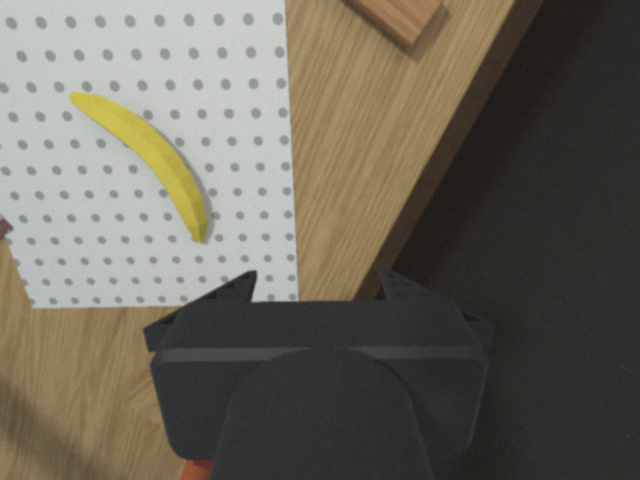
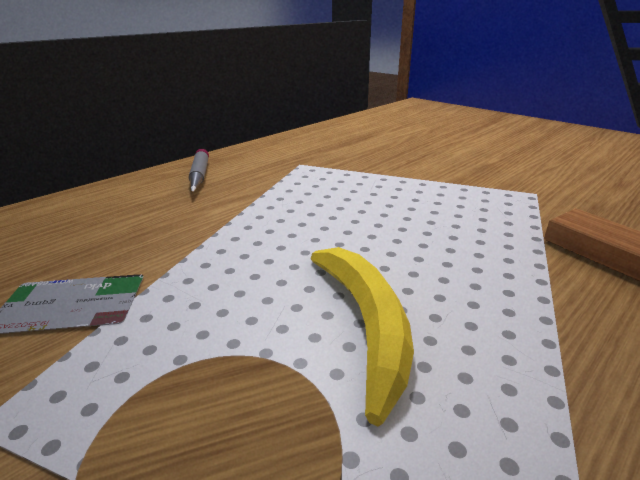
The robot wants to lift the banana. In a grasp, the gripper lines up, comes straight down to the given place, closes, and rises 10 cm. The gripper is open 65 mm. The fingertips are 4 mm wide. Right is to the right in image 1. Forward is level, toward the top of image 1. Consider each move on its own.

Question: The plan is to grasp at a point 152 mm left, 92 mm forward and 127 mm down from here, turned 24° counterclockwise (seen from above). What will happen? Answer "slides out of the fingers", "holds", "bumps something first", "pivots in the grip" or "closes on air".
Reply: bumps something first

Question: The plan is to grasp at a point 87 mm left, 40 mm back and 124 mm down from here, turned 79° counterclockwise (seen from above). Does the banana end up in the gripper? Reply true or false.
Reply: false

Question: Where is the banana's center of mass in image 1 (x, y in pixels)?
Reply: (156, 162)

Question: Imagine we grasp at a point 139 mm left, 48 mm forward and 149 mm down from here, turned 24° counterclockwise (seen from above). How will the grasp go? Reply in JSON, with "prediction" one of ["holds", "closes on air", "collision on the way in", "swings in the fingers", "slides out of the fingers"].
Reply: {"prediction": "collision on the way in"}

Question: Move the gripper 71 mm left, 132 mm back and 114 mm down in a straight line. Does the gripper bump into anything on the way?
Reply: Yes

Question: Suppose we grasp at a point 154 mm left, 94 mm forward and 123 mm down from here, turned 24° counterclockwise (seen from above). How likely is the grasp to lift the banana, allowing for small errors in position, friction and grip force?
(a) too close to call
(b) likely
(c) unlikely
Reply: c
